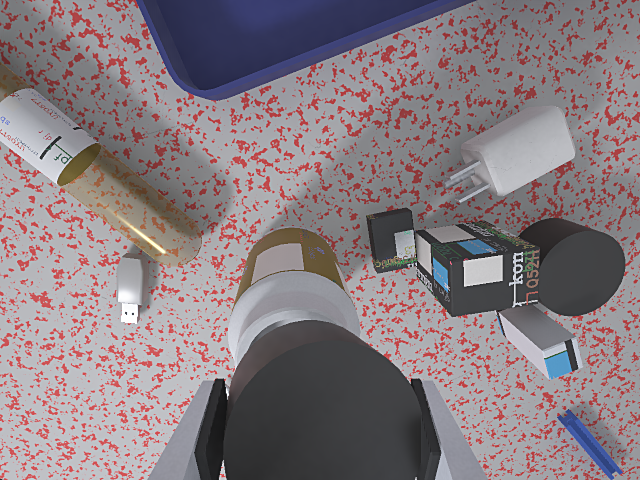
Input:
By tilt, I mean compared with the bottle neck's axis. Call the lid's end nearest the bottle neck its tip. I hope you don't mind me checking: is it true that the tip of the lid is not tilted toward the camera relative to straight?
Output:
Yes
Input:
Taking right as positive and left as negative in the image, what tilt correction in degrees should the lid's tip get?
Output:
7°
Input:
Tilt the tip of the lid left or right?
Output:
Right
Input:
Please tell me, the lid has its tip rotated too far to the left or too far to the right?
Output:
Too far to the left.
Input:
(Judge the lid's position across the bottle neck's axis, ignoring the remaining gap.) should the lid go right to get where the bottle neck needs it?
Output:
no
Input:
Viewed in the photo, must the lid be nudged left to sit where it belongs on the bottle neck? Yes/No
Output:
Yes
